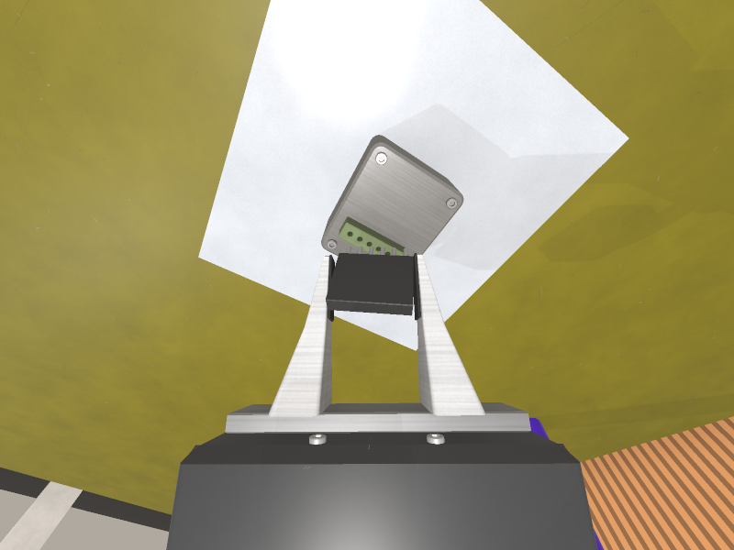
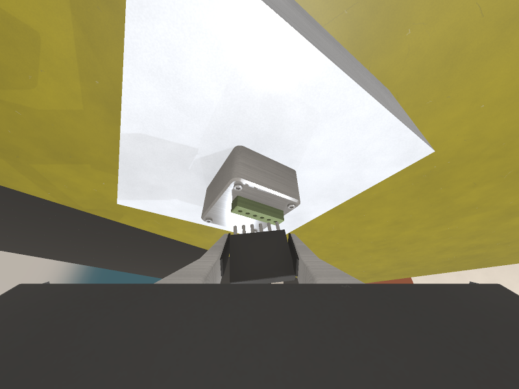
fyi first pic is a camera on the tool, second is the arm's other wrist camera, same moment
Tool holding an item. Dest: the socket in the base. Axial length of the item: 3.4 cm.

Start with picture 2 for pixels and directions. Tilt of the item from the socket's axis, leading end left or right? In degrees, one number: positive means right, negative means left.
-6
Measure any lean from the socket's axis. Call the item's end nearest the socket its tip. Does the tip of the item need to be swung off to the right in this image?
Yes.
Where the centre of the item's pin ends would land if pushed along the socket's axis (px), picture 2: [256, 218]
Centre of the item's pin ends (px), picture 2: [256, 224]
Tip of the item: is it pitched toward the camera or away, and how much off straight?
Away, 11°
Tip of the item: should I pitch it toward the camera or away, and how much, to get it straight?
Toward, 11°
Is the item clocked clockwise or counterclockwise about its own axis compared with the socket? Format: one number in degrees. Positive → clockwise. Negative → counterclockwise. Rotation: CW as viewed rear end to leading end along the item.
-32
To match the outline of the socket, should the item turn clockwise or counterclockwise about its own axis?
Clockwise
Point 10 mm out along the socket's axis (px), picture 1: [374, 257]
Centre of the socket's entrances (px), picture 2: [258, 217]
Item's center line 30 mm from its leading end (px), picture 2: [262, 272]
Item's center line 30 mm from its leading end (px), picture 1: [370, 298]
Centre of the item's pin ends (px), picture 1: [377, 248]
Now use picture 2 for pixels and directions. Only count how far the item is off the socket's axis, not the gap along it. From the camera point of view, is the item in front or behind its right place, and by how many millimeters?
Behind, 2 mm
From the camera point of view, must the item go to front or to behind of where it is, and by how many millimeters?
To front, 2 mm
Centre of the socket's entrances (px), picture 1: [374, 247]
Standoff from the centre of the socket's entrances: 4 mm
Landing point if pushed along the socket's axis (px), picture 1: [377, 244]
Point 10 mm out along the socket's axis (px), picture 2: [258, 232]
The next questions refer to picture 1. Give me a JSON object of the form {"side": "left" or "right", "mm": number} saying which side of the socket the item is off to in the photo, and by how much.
{"side": "right", "mm": 1}
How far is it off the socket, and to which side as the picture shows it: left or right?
1 mm to the right
